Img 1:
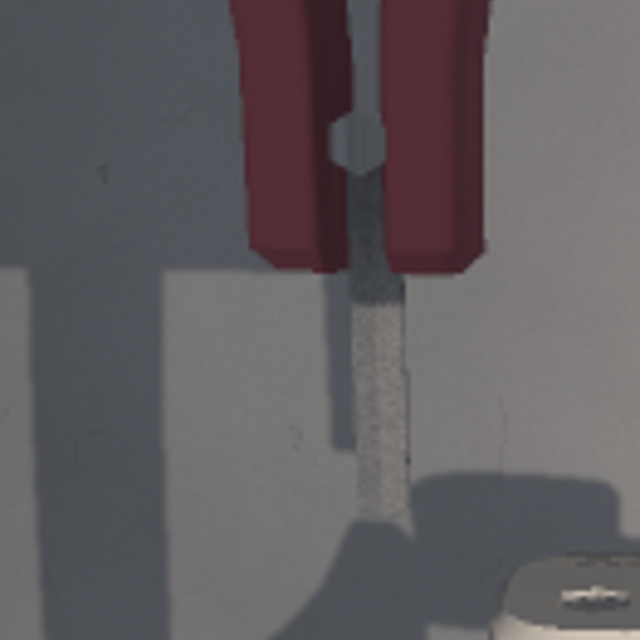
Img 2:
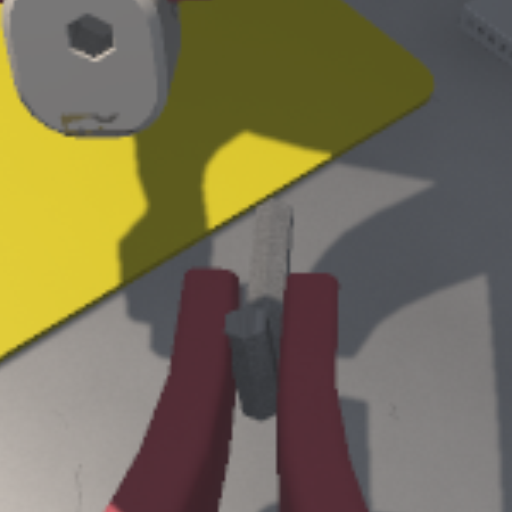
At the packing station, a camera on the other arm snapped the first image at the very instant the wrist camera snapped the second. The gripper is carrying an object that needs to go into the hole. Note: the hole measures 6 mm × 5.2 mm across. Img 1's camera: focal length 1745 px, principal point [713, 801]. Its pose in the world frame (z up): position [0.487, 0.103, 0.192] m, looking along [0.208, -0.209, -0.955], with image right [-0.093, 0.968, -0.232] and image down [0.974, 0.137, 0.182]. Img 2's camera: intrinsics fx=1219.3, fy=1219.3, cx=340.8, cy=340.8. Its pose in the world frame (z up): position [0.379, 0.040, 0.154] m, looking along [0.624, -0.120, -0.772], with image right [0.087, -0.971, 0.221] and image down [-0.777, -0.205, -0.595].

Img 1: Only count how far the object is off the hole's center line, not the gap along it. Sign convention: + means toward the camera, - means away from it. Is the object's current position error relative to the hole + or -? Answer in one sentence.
The error is -.

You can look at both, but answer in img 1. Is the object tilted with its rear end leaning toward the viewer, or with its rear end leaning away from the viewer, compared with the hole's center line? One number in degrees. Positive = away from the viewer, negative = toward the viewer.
6.7

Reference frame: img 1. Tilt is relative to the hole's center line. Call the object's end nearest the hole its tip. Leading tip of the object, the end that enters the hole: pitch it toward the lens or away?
Away

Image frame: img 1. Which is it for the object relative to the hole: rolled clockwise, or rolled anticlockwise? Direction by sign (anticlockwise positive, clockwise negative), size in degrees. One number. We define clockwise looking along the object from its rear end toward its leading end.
3.9
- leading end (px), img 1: [384, 512]
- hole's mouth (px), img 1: [594, 600]
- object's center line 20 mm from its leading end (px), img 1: [377, 299]
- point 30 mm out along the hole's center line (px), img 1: [591, 227]
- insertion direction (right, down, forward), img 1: [-0.02, 0.91, 0.41]
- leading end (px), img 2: [275, 212]
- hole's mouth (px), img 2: [90, 37]
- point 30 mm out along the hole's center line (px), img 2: [42, 160]
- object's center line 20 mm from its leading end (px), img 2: [266, 313]
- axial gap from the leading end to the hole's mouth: 0 mm
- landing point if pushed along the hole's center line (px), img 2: [275, 210]
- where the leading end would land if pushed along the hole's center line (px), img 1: [385, 515]

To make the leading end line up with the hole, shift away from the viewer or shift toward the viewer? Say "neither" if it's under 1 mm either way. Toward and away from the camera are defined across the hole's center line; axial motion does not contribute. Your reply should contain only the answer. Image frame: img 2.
toward

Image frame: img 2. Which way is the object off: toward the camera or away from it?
Away from the camera, 19 mm.

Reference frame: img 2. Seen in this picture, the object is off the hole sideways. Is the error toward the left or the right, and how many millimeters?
Toward the right, 29 mm
